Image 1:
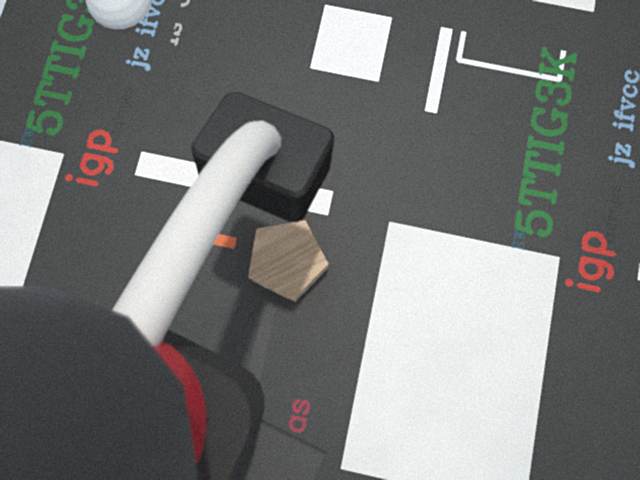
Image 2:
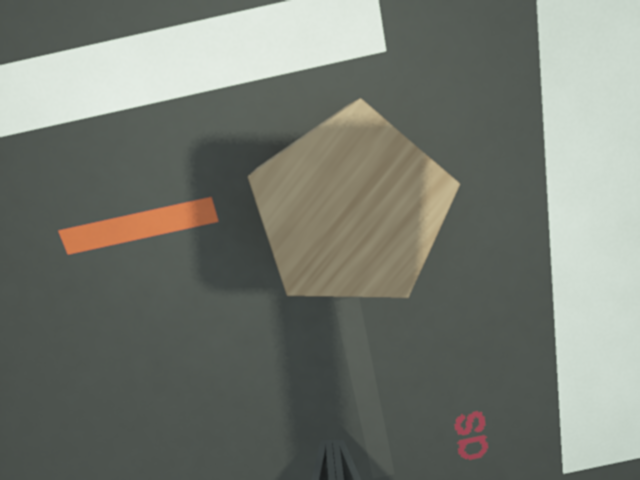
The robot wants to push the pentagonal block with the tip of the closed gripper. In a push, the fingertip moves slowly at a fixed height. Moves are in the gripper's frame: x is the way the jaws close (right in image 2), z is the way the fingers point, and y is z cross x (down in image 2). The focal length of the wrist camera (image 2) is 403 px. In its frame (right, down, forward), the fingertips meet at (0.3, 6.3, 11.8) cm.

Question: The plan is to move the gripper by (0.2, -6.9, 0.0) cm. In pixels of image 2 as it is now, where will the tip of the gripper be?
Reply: (347, 224)

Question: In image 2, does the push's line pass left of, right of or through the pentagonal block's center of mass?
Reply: Through it

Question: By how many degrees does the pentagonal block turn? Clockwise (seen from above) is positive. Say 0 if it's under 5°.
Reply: 0

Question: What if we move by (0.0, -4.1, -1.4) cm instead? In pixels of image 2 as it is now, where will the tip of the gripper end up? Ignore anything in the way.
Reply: (341, 359)
